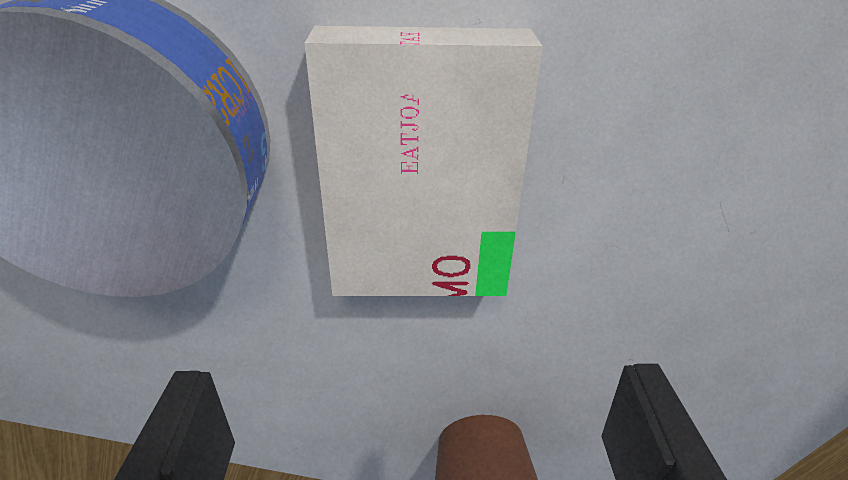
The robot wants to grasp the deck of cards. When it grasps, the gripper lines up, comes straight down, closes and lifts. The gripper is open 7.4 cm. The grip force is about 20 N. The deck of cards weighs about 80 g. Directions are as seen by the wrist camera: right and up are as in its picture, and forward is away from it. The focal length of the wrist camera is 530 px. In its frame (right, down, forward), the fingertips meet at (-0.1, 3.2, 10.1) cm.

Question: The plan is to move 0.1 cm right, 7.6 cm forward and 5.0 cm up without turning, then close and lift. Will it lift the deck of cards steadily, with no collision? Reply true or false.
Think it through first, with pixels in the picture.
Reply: Open fingertips: (314, 187) and (535, 185)
Their height above the table: 0.7 cm
Way in: clear.
The fingers overlap it by 1.0 cm from their tips.
Width at the pads: 6.2 cm
Once gripped, the pads press on it head-on.
Weight: about 80 g
Center of mass: (421, 176), 0.5 cm horizontally from the middle of where it's gripped
The pads can hold that.
Answer: true

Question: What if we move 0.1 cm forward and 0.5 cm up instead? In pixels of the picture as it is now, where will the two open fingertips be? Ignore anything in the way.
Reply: (226, 381) and (608, 375)

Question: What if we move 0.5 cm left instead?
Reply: (198, 408) and (585, 401)

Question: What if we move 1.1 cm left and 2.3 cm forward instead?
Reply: (214, 376) and (529, 371)
